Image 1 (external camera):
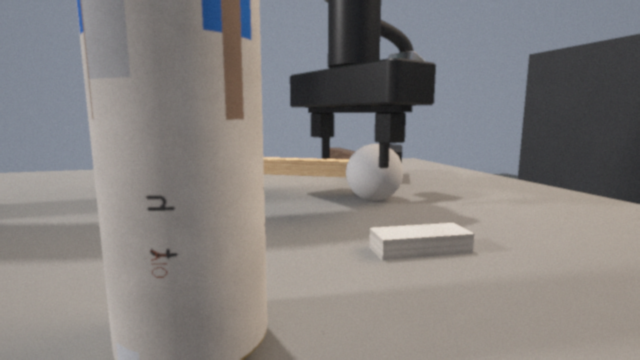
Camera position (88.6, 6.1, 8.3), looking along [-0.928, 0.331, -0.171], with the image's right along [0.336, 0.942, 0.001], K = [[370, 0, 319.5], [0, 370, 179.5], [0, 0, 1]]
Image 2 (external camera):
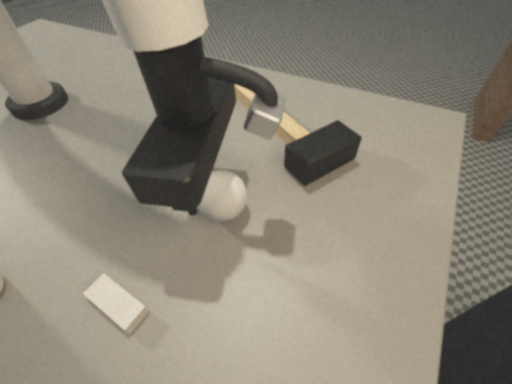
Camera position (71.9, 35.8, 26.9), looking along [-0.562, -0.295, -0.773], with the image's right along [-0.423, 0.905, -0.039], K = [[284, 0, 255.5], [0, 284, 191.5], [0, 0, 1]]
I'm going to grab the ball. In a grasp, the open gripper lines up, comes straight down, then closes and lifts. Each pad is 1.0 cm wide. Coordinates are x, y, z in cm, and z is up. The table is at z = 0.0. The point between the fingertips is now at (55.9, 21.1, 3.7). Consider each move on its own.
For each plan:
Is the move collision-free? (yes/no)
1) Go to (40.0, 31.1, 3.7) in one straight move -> no
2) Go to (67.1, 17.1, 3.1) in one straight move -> yes
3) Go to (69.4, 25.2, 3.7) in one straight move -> no
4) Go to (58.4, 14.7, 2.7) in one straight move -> yes
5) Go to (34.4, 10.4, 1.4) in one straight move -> no
